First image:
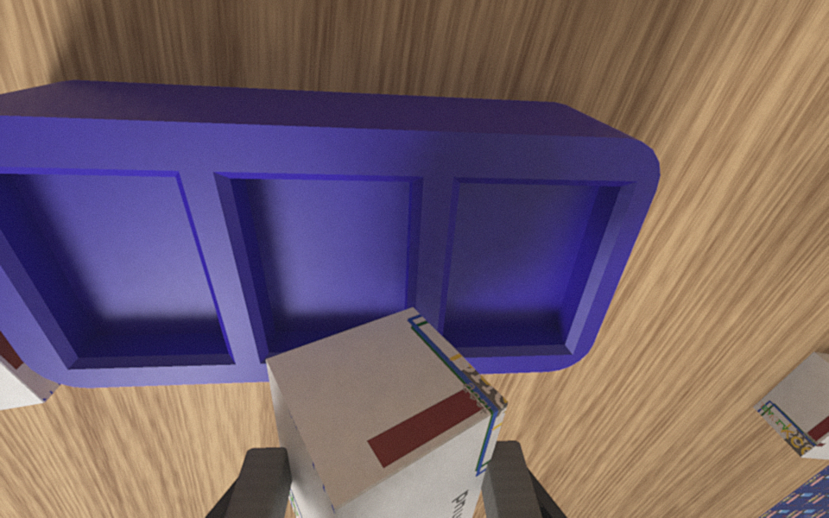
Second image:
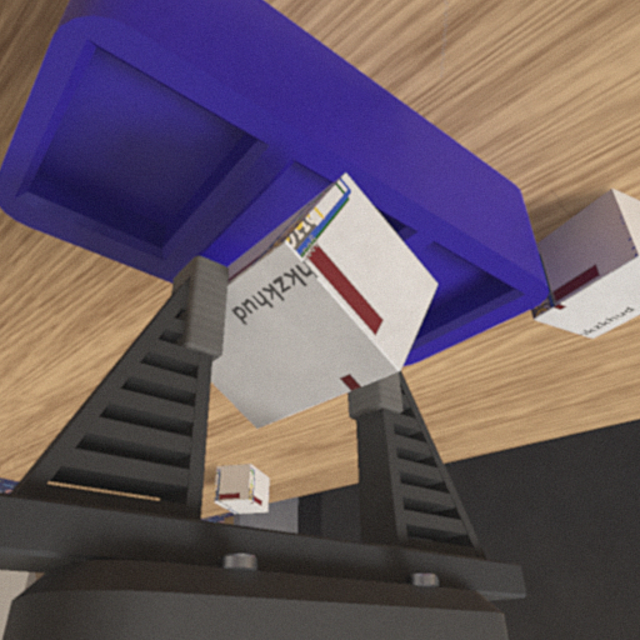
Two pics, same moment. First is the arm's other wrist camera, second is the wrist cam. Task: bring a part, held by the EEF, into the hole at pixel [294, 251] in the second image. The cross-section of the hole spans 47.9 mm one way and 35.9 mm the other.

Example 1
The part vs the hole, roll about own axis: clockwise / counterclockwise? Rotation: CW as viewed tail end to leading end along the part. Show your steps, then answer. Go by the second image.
Across its leading end, its midline runs from (281, 224) to (365, 320)
Matched to the hole, that would run from (279, 225) to (367, 319)
So it's rolled about 3° clockwise
Answer: clockwise

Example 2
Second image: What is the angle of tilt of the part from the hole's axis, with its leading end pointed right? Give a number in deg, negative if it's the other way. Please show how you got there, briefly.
Leading end at (324, 273)
20 mm back along its center line: (286, 326)
If it were straight, that would be at (325, 352)
The difference has a component of 39.0 px left
At about 4.97 px/mm, that's 39.0 / 4.97 = 7.8 mm
Its tail end leans asin(7.8 / 20) = 23° that way, so its leading end points right
Answer: 23

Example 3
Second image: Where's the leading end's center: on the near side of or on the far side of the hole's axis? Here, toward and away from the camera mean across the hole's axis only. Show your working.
The second image: leading end at (324, 273), hole at (294, 251)
The first image: leading end at (347, 403), hole at (330, 282)
Let g be the gap along the axis, d the offset away from the second image's camera, and s the offset to the right in the second image
s ≈ 7.3 mm
In the second image it looks 4.8 mm out along the axis: 0.78 g + 0.62 d - 0.02 s = 4.8
In the first image it looks 24.7 mm out along the axis: 0.59 g - 0.52 d + 0.61 s = 24.7
Solving: g = 19.6 mm, d = -16.7 mm
Answer: near side

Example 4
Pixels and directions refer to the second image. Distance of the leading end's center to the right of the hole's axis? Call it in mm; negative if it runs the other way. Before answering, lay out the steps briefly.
Leading end at (324, 273), hole at (294, 251)
Gap along the axis ≈ 19.5 mm
Pushed straight in, it lands at (323, 208)
Its miss has a component of 28.6 px right
Scale that way ≈ 3.9 px/mm
Offset = 28.6 / 3.9 = 7.3 mm
Answer: 7.3

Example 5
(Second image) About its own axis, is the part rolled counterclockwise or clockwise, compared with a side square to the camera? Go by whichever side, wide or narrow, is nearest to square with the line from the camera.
clockwise

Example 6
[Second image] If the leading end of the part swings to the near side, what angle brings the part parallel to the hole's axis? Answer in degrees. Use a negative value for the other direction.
19

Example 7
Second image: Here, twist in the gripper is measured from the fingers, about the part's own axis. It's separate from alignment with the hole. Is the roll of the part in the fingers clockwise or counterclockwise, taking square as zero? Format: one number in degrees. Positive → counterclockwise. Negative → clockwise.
-3
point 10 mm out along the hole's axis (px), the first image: (325, 310)
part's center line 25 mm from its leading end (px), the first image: (412, 509)
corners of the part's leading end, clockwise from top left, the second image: (229, 265), (346, 172), (438, 283), (307, 350)
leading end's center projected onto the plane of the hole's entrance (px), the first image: (353, 338)

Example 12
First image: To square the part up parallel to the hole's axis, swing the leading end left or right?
right
